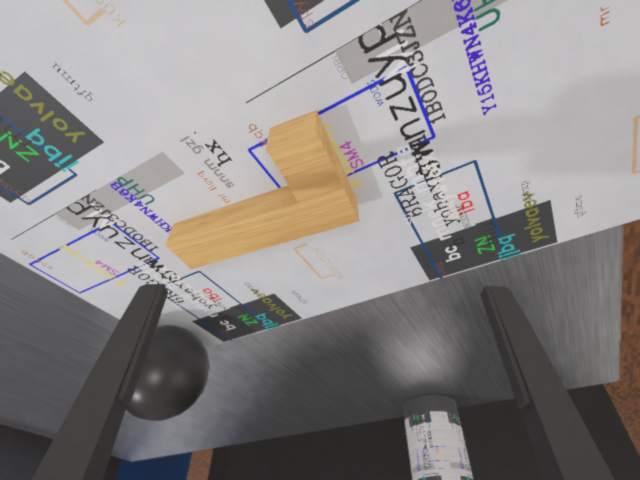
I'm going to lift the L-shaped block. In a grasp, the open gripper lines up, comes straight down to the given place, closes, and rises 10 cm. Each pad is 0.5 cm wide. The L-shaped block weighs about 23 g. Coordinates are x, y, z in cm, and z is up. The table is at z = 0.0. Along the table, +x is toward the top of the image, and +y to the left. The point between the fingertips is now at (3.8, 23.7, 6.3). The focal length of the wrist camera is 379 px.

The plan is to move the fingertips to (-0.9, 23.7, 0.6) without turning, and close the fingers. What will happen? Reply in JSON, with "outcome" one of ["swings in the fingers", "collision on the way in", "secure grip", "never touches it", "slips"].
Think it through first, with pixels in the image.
Open fingertips: (224, 252) and (426, 254)
Their height above the table: 0.6 cm
Way in: a finger hits the L-shaped block at (212, 263).
Answer: {"outcome": "collision on the way in"}

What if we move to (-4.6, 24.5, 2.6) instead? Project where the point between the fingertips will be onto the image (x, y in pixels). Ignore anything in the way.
(310, 322)

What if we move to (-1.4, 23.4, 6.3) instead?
(331, 358)
